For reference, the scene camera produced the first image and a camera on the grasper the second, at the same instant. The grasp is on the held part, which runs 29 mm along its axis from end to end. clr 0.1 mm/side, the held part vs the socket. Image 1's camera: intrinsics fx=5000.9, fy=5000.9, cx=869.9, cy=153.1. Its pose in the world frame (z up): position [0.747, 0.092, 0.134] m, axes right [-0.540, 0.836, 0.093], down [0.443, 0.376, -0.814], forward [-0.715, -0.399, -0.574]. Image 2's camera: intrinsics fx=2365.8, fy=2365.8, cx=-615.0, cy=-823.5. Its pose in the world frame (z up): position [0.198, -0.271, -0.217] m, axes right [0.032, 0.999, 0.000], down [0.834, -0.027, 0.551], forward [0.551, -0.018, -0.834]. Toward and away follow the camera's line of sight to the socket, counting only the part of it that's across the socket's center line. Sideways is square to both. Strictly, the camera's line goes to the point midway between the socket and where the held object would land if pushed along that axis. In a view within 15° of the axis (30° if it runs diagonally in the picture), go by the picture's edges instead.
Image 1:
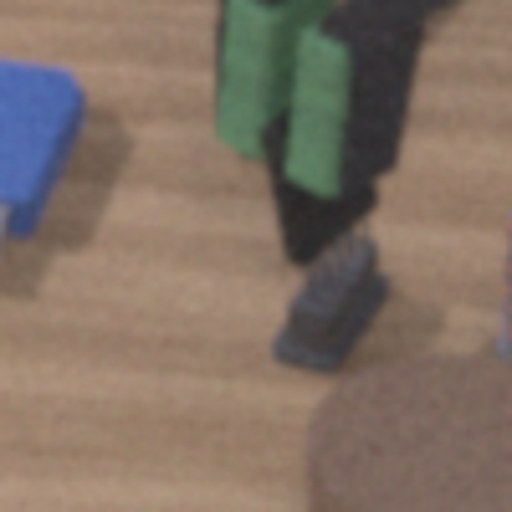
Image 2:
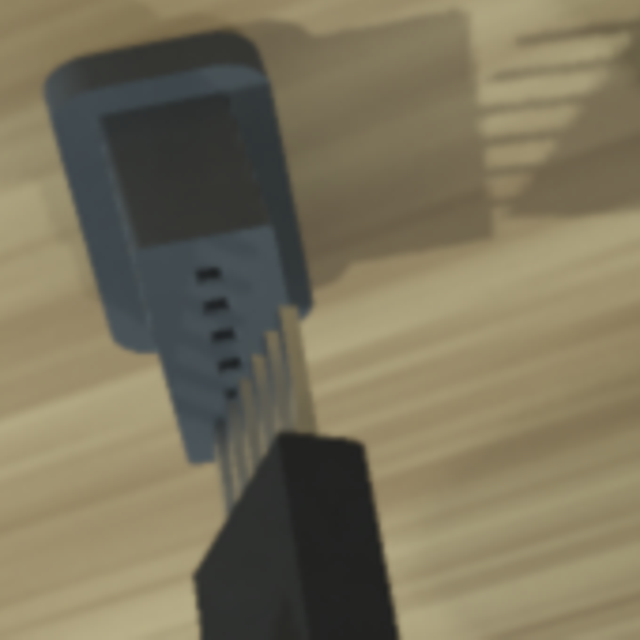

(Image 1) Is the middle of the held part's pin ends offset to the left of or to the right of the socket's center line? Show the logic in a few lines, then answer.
Leading end at (339, 267), socket at (333, 273)
Gap along the axis ≈ 1.1 mm
Pushed straight in, it lands at (339, 274)
Its miss has a component of 5.5 px to the right
Scale that way ≈ 7.35 px/mm
Offset = 5.5 / 7.35 = 0.7 mm
Final answer: Right
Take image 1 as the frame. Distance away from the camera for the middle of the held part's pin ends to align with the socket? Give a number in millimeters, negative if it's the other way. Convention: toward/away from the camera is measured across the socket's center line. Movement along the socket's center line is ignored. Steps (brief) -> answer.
Image 1: leading end at (339, 267), socket at (333, 273)
Image 2: leading end at (252, 370), socket at (228, 351)
Let g be the gap along the axis, d the offset away from image 1's camera, and s the offset to the right in image 1
s ≈ 0.8 mm
In image 1 it looks 0.8 mm out along the axis: 0.8 g + 0.6 d = 0.8
In image 2 it looks 0.9 mm out along the axis: 0.88 g - 0.45 d - 0.15 s = 0.9
Solving: g = 1.1 mm, d = -0.1 mm
Final answer: +0.1
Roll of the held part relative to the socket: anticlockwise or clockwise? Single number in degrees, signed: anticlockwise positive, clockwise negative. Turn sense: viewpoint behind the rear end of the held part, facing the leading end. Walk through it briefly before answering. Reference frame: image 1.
Across its leading end, its midline runs from (308, 295) to (370, 240)
Matched to the socket, that would run from (321, 298) to (357, 236)
So it's rolled about 18° clockwise
Final answer: -18
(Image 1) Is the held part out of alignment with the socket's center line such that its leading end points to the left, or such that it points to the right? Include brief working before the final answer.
Leading end at (339, 267)
10 mm back along its center line: (328, 210)
If it were straight, that would be at (341, 208)
The difference has a component of 13.0 px to the left
At about 7.42 px/mm, that's 13.0 / 7.42 = 1.8 mm
Its rear end leans asin(1.8 / 10) = 10° that way, so its leading end points to the right
Final answer: Right
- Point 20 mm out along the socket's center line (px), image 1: (338, 154)
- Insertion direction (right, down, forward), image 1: [-0.09, 0.81, 0.57]
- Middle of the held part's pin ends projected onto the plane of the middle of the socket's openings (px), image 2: (244, 347)
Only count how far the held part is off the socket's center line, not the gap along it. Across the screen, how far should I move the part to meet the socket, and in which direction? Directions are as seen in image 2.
0.8 mm to the left
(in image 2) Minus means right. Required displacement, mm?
0.8 mm
